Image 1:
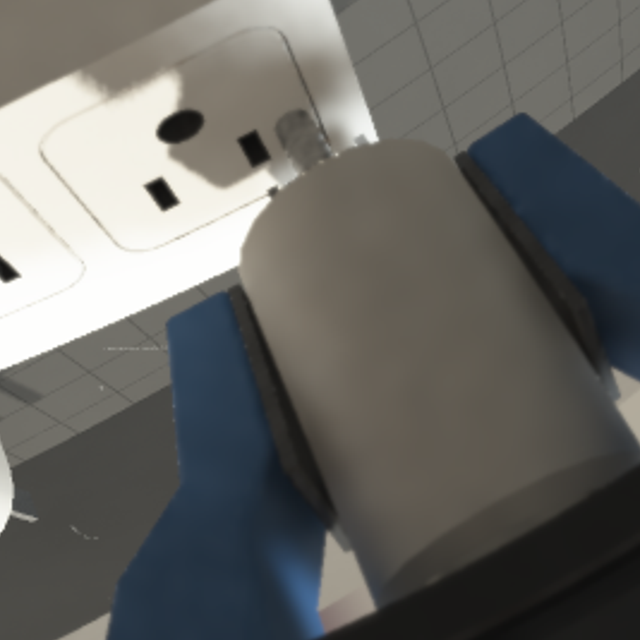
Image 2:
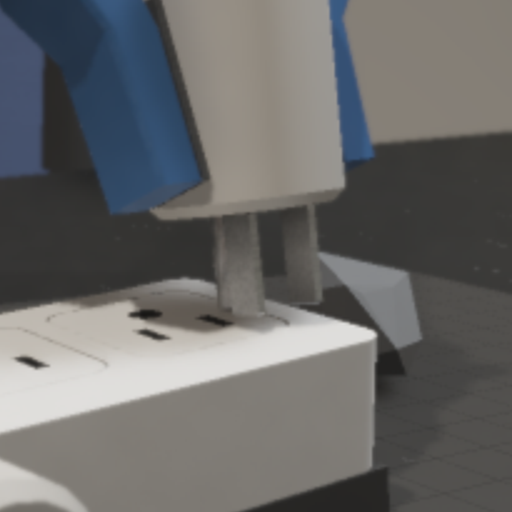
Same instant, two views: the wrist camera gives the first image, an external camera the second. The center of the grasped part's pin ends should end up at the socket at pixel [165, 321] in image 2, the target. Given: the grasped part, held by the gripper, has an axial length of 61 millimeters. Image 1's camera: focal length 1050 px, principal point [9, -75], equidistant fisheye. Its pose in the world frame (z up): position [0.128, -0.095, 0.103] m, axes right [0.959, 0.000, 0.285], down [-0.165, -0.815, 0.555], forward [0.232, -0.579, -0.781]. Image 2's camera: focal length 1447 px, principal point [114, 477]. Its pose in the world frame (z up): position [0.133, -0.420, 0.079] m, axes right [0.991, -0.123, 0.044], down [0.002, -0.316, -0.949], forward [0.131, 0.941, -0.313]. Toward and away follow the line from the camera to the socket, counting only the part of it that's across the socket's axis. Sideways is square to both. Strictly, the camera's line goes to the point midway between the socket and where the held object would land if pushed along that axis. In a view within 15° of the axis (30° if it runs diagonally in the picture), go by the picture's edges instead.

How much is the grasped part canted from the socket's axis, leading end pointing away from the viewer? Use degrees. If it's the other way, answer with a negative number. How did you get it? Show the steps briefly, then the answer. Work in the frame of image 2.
If it were straight, the grasped part would be seen about 75° from end-on
It's seen about 84° from end-on
Its tail end leans 84 - 75 = 9° away from the viewer, so its leading end points toward the viewer
Answer: -9
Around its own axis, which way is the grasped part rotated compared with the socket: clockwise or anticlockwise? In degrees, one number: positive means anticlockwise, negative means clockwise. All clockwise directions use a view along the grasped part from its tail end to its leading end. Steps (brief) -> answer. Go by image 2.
Across its leading end, its midline runs from [224, 315] to [287, 302]
Matched to the socket, that would run from [222, 315] to [289, 302]
So it's rolled about 4° anticlockwise
Answer: 4
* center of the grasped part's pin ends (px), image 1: [308, 150]
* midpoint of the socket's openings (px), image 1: [195, 151]
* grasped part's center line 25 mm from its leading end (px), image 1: [387, 294]
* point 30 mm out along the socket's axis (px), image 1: [284, 364]
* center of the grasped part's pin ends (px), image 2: [256, 309]
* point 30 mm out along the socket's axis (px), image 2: [161, 137]
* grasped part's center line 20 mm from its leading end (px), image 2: [244, 186]
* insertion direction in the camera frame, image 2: [0.04, 0.93, 0.36]
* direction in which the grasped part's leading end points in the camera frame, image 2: [0.12, 0.97, 0.20]
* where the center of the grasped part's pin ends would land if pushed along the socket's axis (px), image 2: [256, 318]
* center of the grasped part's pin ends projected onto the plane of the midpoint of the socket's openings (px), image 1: [303, 141]
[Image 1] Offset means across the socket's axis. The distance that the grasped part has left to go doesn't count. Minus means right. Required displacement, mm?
12.5 mm
